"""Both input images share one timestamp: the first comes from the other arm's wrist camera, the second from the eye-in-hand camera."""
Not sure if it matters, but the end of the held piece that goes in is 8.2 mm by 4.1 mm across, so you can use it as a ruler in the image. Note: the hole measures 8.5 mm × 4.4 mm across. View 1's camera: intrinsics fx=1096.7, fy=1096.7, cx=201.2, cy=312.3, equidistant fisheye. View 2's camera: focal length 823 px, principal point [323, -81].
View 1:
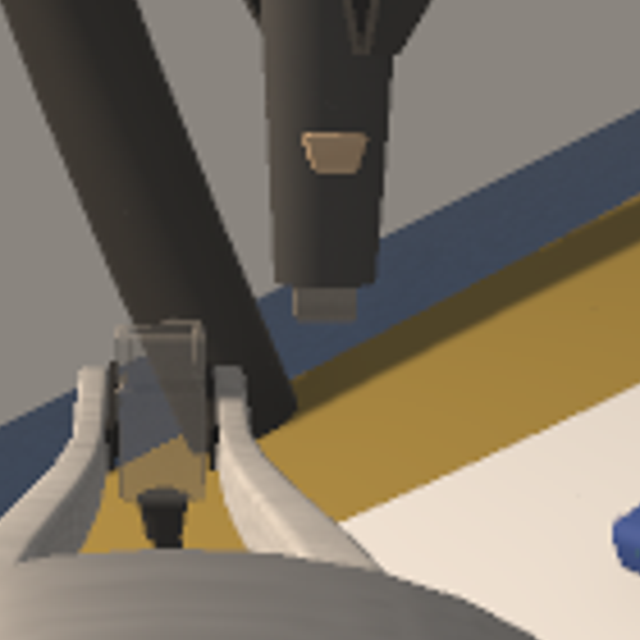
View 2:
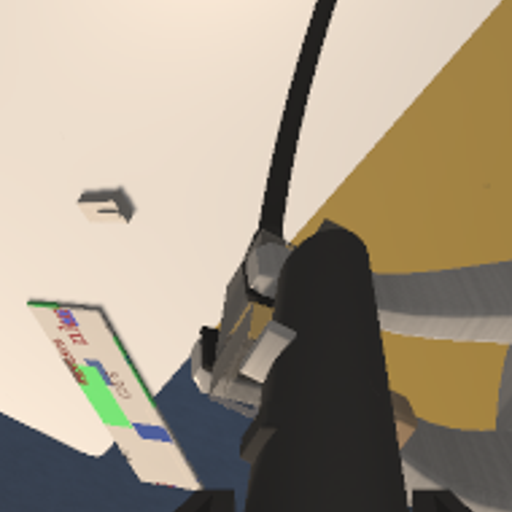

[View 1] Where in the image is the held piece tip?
[324, 318]

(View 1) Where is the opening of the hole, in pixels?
[160, 329]

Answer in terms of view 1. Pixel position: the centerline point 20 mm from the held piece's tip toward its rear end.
[327, 170]

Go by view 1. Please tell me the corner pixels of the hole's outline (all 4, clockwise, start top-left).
[128, 325], [192, 325], [193, 333], [128, 334]

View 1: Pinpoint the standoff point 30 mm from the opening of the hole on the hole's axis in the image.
[158, 100]

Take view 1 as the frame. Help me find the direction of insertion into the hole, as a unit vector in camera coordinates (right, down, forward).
[0.00, 0.97, 0.24]

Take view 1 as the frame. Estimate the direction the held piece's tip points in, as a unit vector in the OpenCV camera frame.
[0.00, 0.97, 0.24]

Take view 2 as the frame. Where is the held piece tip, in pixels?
[322, 248]

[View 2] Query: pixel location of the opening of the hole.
[253, 380]

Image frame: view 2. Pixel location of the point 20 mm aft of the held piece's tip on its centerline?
[322, 374]

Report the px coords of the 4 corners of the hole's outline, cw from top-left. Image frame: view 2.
[254, 349], [284, 363], [253, 410], [223, 396]

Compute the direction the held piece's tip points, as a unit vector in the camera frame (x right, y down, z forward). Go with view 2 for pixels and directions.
[0.00, -0.24, 0.97]

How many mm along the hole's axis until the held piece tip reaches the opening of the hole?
0.8 mm

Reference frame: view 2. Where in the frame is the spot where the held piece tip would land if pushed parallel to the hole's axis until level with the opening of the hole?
[322, 245]

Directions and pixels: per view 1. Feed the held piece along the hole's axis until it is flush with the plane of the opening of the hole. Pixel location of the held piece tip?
[323, 323]

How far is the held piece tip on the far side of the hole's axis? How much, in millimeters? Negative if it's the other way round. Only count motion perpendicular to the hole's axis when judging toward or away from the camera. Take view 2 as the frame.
-20.7

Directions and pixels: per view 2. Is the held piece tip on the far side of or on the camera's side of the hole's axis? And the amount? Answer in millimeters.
20.7 mm to the camera's side

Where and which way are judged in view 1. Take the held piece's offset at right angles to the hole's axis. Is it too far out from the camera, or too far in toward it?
Too far out from the camera, 3.8 mm.

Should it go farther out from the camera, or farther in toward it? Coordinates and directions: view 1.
Farther in toward the camera, 3.8 mm.
